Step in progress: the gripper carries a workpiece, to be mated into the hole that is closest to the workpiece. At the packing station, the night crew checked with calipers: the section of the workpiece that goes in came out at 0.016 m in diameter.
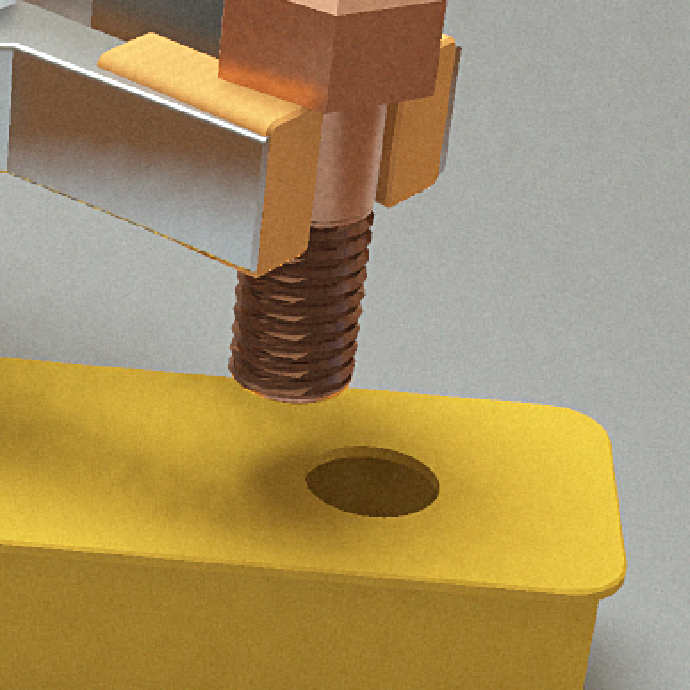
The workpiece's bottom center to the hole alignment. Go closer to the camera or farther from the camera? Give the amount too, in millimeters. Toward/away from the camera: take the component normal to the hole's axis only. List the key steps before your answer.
Bottom at (290, 374), hole at (372, 481)
Gap along the axis ≈ 13.1 mm
Pushed straight in, it lands at (280, 464)
Its miss has a component of 5.8 px farther from the camera
Scale that way ≈ 4.09 px/mm
Offset = 5.8 / 4.09 = 1.4 mm
Final answer: closer, 1.4 mm

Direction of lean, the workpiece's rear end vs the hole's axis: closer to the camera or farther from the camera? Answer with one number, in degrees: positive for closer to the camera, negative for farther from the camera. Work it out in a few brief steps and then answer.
Bottom at (290, 374)
30 mm back along its center line: (315, 154)
If it were straight, that would be at (315, 154)
The difference has a component of 0.0 px farther from the camera
At about 3.67 px/mm, that's 0.0 / 3.67 = 0.0 mm
Its rear end leans asin(0.0 / 30) = 0° that way
Final answer: 0

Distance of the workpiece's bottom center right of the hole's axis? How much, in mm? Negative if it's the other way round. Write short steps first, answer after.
Bottom at (290, 374), hole at (372, 481)
Gap along the axis ≈ 13.1 mm
Pushed straight in, it lands at (280, 464)
Its miss has a component of 93.3 px left
Scale that way ≈ 7.94 px/mm
Offset = 93.3 / 7.94 = 11.8 mm
Final answer: -11.8

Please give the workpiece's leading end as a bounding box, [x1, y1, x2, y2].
[232, 345, 347, 403]

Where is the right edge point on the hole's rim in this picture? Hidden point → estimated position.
(439, 489)

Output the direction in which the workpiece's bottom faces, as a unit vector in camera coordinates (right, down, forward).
[-0.06, 0.82, 0.57]
